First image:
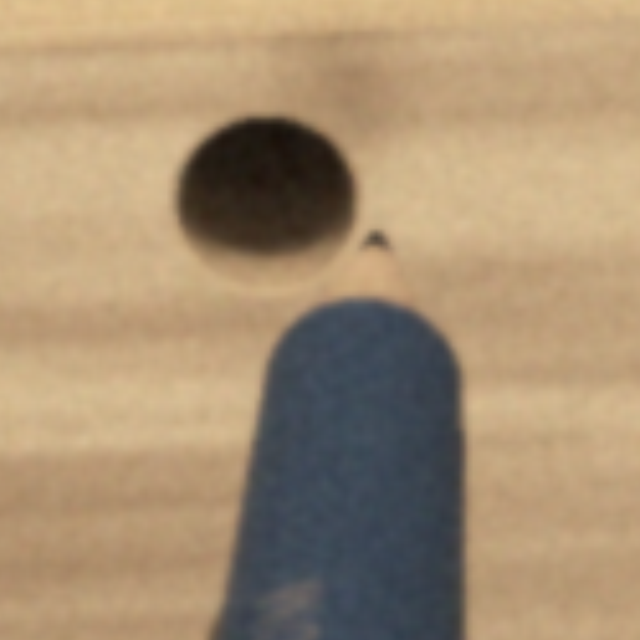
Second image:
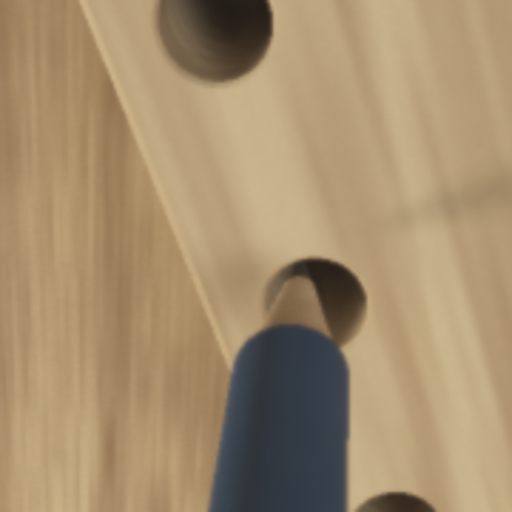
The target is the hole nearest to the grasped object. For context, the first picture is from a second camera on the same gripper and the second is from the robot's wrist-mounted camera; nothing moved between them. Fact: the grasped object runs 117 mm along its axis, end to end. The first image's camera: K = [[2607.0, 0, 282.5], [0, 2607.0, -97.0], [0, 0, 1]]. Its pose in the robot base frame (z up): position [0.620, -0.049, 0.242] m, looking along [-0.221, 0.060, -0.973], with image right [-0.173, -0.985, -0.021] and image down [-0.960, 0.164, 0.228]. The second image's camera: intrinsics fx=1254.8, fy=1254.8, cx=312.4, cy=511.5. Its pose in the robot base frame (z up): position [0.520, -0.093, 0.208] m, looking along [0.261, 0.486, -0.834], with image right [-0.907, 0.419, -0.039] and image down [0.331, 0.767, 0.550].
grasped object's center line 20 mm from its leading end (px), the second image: [294, 342]
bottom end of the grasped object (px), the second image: [300, 266]

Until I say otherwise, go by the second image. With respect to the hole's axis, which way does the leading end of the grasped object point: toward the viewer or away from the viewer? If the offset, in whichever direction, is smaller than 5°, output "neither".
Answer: neither

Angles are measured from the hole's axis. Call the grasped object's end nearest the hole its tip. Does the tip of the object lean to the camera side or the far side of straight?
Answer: It leans to the camera side, by 2°.

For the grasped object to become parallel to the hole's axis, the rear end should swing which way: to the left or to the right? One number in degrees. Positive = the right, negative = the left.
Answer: -1
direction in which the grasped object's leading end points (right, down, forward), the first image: [0.07, -0.22, 0.97]
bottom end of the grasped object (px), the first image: [376, 237]
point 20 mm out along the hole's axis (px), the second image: [309, 376]
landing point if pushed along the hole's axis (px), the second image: [303, 249]
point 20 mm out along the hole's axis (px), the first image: [258, 304]
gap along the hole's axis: 5.6 mm

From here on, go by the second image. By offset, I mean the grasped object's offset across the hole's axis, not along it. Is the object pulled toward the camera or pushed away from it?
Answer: pulled

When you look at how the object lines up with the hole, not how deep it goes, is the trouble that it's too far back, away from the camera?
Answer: No
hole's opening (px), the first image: [266, 205]
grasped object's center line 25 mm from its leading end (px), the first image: [365, 372]
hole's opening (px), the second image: [316, 307]
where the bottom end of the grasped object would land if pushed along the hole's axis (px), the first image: [375, 211]
